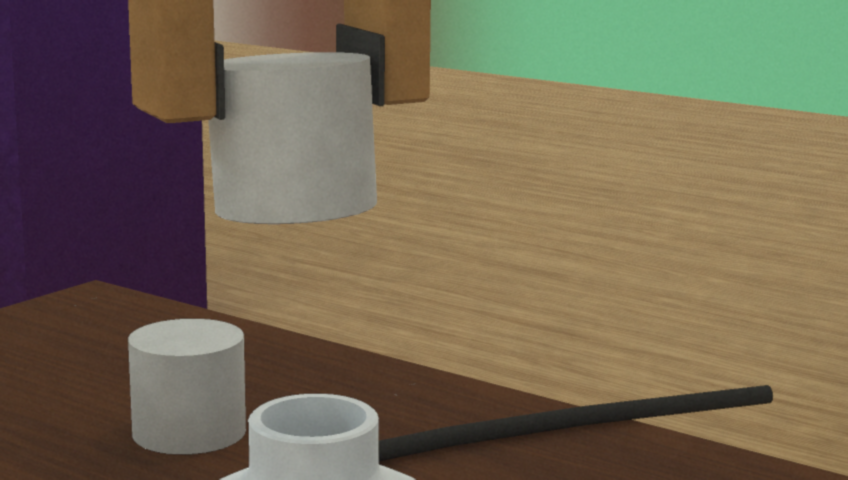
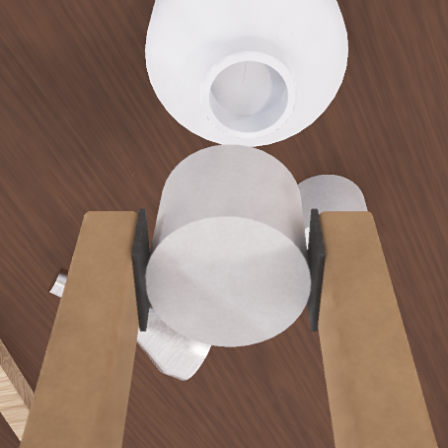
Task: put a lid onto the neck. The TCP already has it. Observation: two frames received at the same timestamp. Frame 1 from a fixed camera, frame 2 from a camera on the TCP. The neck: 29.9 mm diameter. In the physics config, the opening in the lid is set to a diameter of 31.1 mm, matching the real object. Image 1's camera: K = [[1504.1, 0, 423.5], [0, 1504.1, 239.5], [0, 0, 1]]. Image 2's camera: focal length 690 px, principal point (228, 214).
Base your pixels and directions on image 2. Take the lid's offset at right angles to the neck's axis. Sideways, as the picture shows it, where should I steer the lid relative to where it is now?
Further right
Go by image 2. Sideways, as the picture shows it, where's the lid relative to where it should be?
Too far left
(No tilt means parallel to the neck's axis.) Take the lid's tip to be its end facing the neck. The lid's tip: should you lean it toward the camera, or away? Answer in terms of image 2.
toward
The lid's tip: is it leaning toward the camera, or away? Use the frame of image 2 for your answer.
away
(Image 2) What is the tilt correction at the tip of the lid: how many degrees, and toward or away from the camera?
4° toward the camera
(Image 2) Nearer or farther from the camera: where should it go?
nearer
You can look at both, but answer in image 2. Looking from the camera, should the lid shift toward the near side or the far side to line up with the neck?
Near side
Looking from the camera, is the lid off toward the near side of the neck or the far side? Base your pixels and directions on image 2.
Far side
